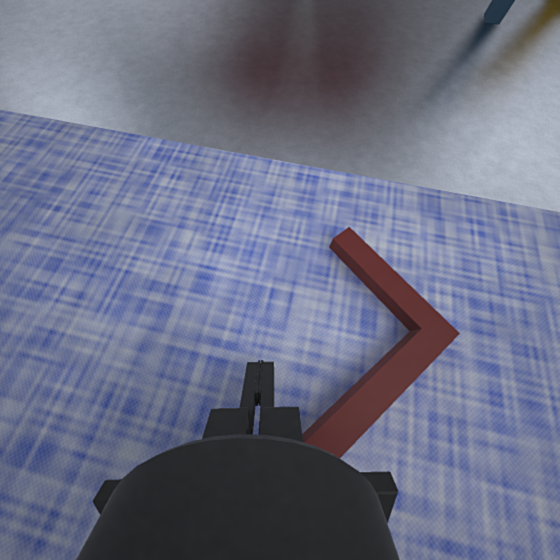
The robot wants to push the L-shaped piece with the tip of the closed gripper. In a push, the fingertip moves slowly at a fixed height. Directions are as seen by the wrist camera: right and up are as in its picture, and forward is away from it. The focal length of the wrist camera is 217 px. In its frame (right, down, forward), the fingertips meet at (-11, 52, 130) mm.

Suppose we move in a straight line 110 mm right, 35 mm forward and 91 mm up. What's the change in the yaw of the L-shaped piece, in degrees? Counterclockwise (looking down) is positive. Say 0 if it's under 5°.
-24
